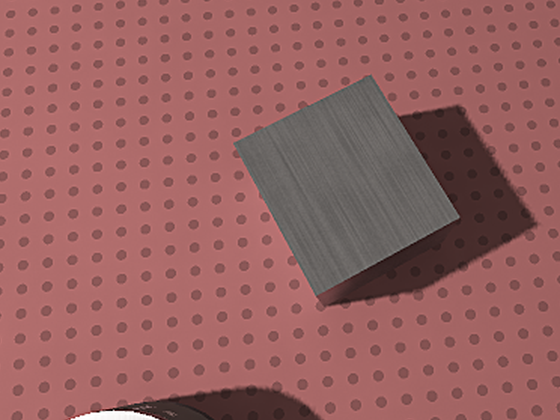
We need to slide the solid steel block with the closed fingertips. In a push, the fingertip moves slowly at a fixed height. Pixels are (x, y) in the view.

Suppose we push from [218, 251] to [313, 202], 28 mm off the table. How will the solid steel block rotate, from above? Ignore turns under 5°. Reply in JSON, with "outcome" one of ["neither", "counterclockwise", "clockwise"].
{"outcome": "neither"}
